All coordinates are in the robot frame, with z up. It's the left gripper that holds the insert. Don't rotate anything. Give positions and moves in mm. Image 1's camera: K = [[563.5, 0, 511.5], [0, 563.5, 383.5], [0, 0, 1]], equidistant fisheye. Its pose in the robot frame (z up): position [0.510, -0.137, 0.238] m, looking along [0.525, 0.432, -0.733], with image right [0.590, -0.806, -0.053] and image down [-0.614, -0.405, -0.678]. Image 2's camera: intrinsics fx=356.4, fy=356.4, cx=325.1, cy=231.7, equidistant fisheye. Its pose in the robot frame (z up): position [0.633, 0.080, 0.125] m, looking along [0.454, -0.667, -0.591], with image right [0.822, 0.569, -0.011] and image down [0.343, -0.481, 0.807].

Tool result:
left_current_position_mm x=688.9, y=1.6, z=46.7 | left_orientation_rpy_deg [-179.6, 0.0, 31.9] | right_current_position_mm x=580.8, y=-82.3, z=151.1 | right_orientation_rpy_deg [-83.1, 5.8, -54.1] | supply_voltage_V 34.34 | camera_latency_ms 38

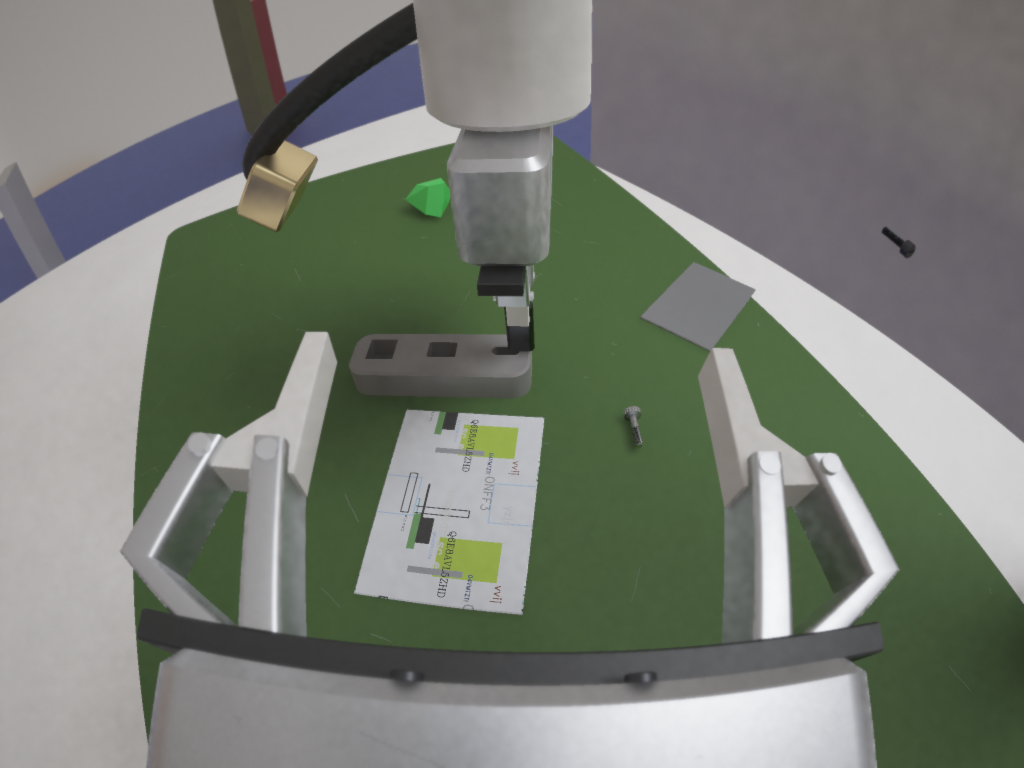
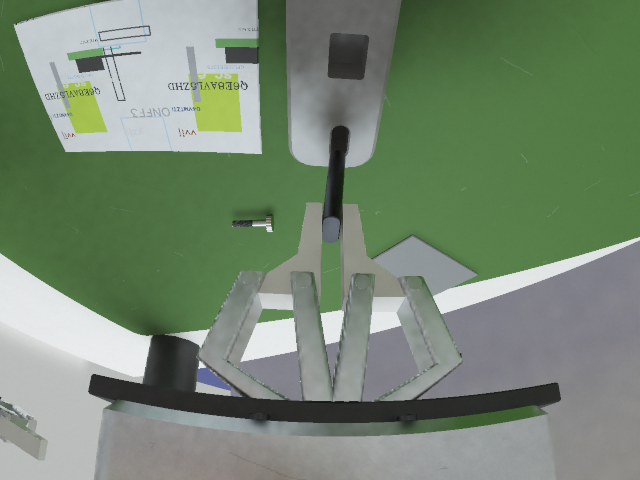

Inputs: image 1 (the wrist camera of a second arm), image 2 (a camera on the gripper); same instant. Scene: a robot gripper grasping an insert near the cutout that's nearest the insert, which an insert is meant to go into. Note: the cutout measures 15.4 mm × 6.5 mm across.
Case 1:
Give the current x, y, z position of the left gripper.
x=688.9, y=1.6, z=46.7
